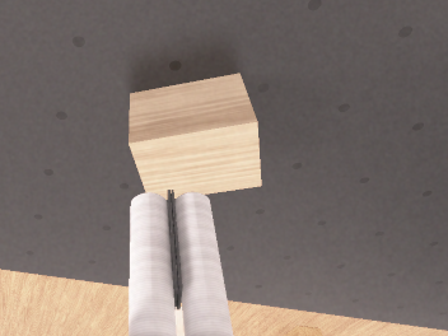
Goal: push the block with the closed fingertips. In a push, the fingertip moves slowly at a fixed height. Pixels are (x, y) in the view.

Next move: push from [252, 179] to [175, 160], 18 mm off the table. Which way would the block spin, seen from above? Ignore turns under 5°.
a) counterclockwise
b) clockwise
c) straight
b
